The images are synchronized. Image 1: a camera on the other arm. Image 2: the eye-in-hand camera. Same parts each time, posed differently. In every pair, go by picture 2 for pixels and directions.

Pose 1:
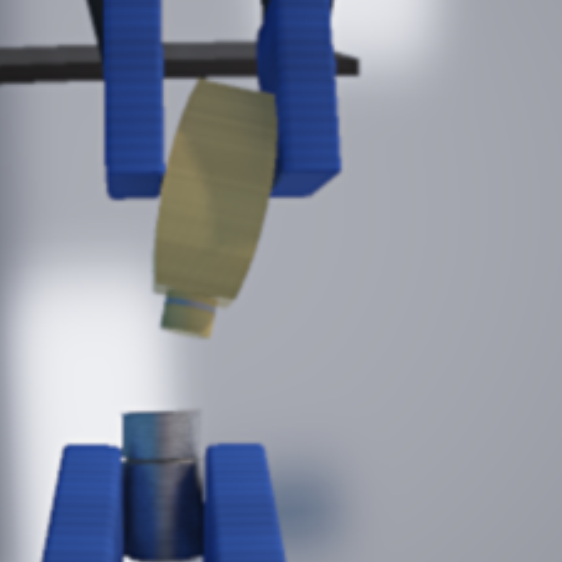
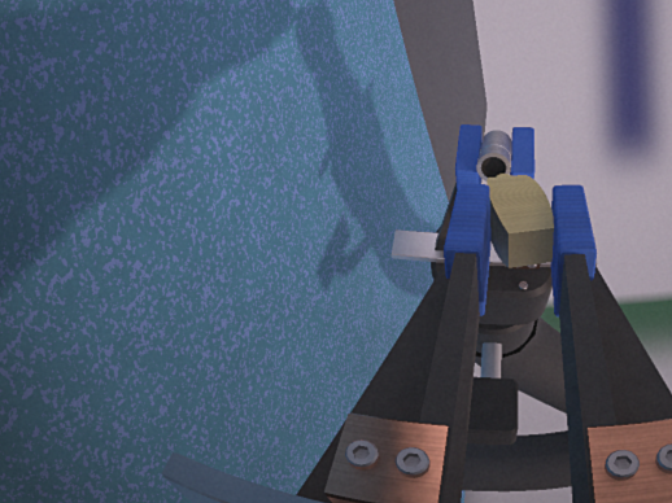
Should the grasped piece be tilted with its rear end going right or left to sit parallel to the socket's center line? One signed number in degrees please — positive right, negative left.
-13

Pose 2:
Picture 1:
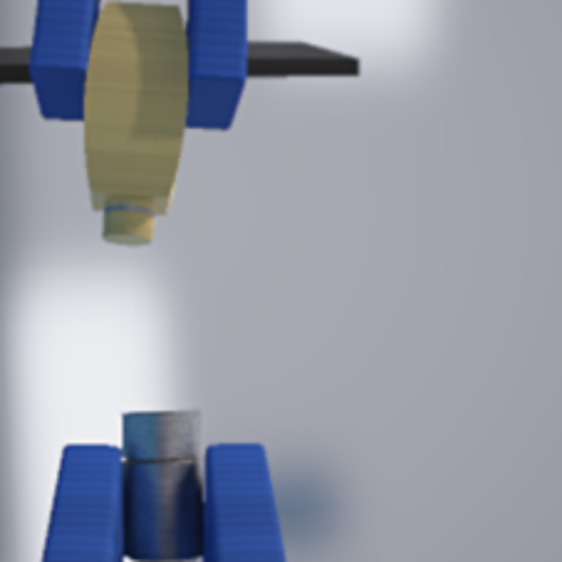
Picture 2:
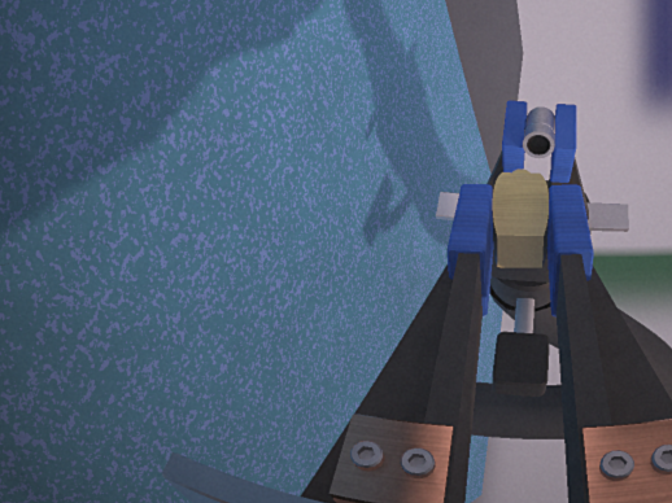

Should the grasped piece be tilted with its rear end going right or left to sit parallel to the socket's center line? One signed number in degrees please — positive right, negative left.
-4

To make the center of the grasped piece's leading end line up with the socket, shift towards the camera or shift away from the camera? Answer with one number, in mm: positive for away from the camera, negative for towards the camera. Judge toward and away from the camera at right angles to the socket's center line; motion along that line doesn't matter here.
1.7

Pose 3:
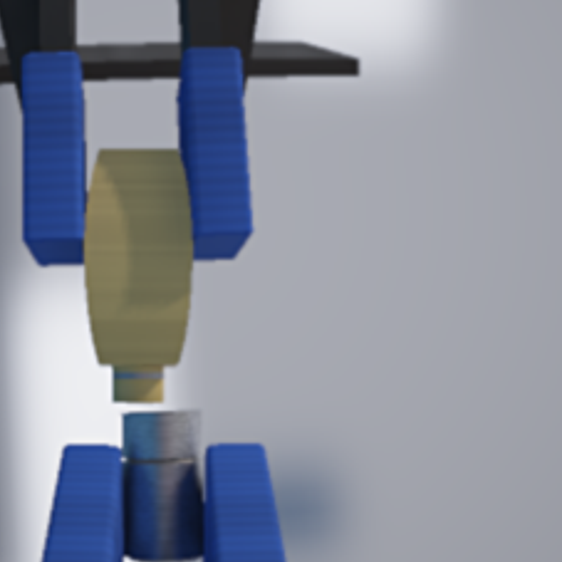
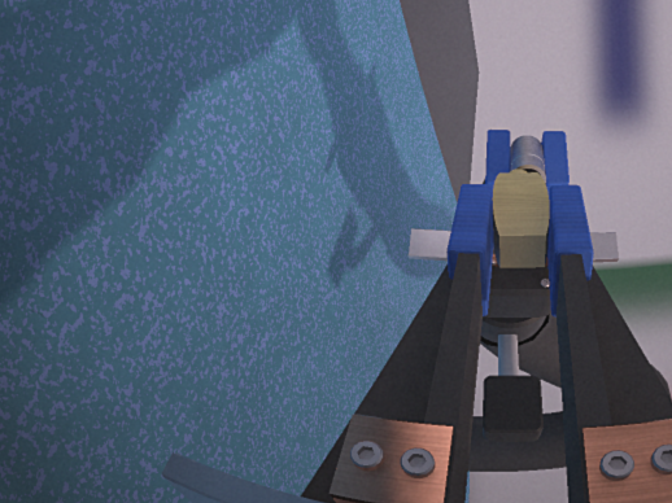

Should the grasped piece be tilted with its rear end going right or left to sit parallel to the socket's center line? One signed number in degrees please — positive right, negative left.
-1

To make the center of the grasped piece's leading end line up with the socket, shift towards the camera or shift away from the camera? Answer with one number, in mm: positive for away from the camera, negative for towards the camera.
1.5

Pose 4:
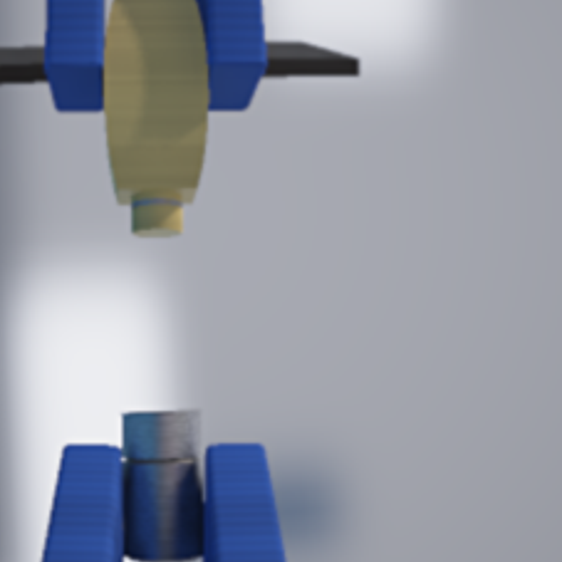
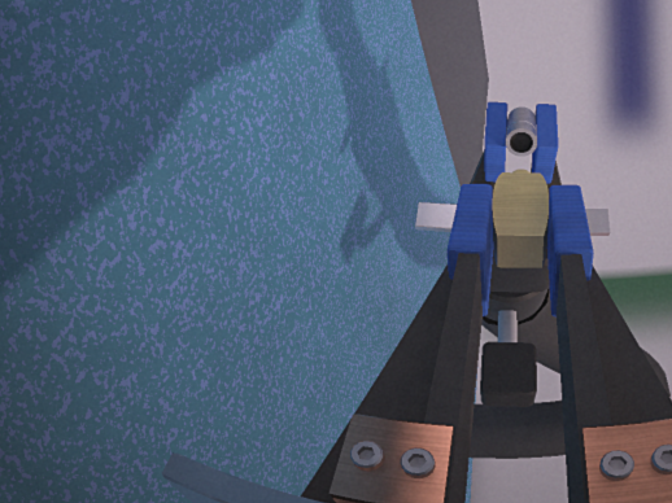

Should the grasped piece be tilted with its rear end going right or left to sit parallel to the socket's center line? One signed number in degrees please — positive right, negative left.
0

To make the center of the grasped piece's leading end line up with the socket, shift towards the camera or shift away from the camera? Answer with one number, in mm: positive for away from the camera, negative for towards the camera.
0.0
